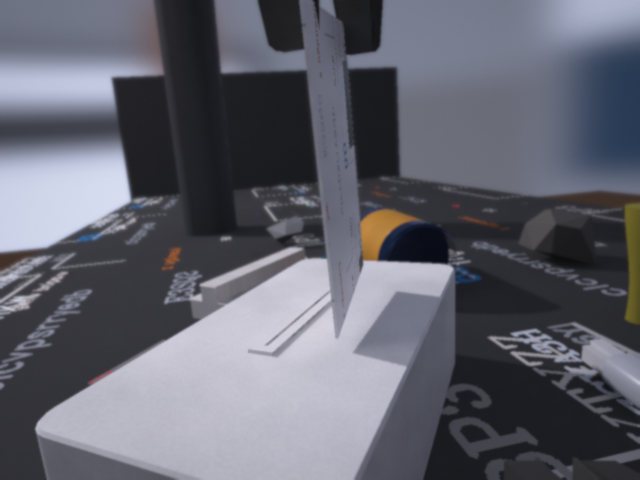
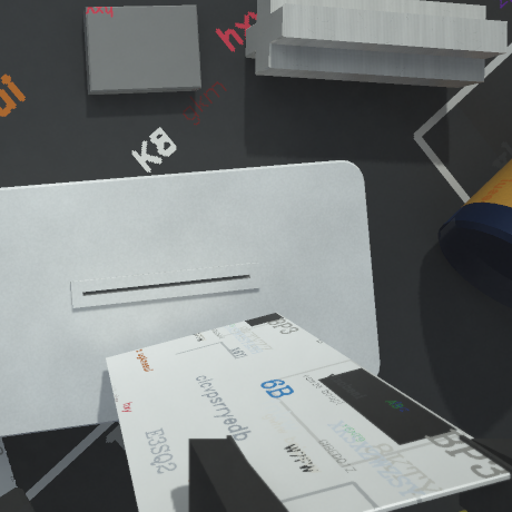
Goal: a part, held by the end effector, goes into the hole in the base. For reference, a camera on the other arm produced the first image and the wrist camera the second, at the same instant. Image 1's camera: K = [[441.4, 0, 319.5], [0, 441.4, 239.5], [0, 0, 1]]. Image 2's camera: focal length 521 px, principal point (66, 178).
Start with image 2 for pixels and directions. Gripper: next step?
Swing the part's rear end 6.4° to the right, pivoting on its tip. Turn it 10.3° clockwise, as seen from its rear end. Shift the part 5.7 mm to the left and 14.7 mm toward the top of the picture. Then guide it straight in.
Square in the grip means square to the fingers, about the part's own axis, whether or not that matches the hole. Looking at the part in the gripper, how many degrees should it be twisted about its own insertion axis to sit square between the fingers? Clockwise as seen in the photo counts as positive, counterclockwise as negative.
15.0°
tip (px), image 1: (351, 295)
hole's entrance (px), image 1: (306, 311)
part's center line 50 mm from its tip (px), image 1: (338, 144)
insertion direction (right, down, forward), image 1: [0.07, 0.98, 0.21]
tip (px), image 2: (191, 336)
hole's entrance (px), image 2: (167, 285)
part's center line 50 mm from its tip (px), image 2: (248, 408)
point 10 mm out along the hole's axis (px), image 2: (178, 291)
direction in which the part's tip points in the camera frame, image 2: [0.00, 0.00, 1.00]
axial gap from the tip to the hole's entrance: 5.2 mm
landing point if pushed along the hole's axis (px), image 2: (185, 331)
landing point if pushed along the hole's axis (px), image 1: (352, 310)
